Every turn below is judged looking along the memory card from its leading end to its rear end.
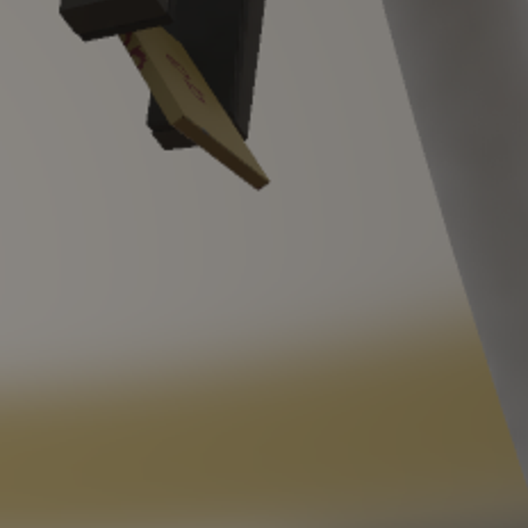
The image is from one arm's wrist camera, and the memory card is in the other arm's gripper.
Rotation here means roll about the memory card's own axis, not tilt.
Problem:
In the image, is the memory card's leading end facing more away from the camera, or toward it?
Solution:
Toward
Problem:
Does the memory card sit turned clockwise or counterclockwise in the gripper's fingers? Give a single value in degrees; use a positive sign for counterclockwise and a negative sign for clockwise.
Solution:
10
